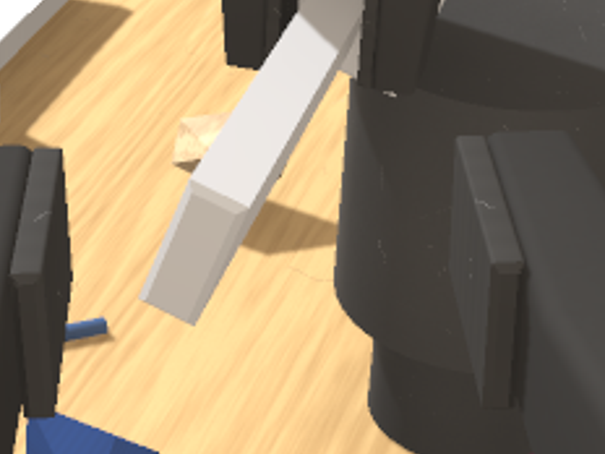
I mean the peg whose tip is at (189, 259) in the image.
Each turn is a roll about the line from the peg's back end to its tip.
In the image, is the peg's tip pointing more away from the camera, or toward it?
Toward
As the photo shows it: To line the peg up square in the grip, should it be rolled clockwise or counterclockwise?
Counterclockwise
